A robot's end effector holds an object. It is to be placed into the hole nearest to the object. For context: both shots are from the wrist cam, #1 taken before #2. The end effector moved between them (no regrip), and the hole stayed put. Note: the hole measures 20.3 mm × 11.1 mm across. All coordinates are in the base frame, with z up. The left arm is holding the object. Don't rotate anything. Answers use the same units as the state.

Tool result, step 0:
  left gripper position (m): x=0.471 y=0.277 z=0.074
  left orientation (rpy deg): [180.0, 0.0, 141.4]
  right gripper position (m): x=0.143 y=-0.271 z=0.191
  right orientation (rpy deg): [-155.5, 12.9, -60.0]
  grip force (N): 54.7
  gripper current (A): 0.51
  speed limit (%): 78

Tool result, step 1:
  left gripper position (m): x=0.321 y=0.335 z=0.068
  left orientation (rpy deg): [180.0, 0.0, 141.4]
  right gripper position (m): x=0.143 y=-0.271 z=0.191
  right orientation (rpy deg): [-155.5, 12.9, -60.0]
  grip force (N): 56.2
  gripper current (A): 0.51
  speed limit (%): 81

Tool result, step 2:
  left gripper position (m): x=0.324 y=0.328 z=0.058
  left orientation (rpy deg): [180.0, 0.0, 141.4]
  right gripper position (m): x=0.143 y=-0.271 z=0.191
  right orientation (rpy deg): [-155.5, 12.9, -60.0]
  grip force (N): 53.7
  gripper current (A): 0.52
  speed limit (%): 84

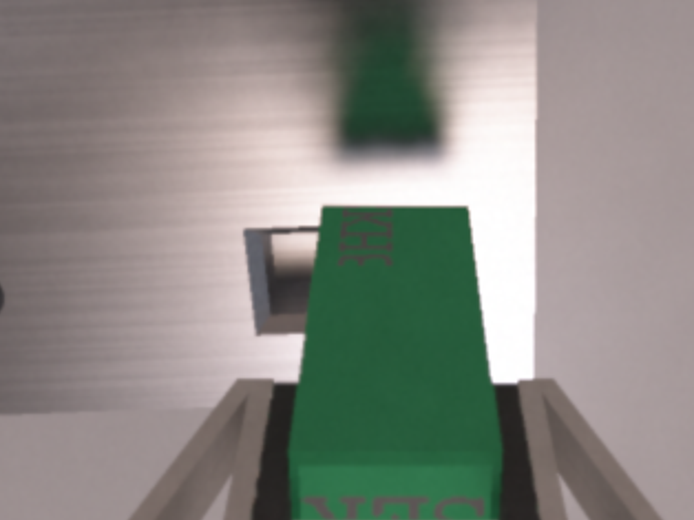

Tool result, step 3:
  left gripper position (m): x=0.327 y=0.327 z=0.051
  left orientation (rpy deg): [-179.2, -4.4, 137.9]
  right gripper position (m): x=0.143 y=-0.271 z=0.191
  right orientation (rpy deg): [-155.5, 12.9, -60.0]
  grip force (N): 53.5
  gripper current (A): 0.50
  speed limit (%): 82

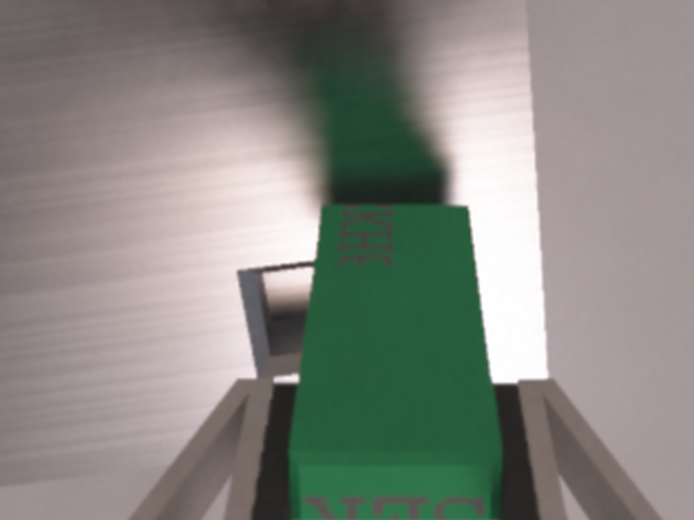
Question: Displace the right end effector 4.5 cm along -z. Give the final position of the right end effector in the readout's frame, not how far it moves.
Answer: x=0.143 y=-0.271 z=0.146
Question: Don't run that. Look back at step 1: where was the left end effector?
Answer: x=0.321 y=0.335 z=0.068
